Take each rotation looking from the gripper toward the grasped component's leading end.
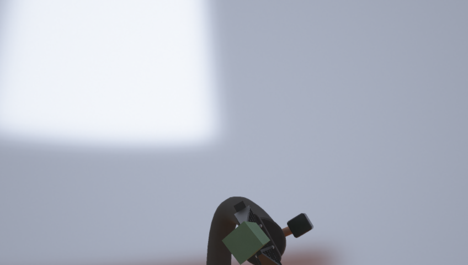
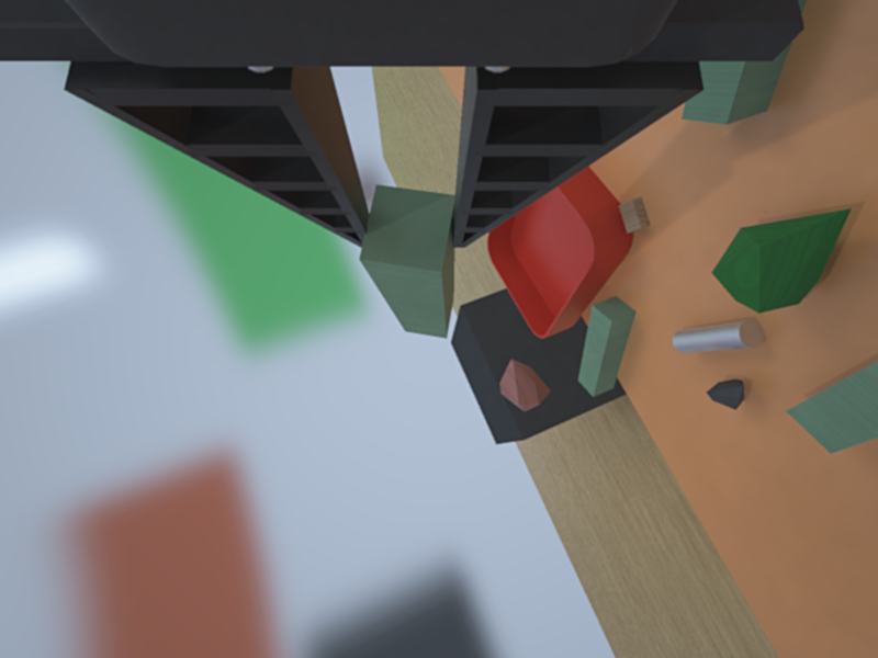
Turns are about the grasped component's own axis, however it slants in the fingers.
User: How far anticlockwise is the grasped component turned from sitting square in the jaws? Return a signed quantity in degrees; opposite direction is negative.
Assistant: -10
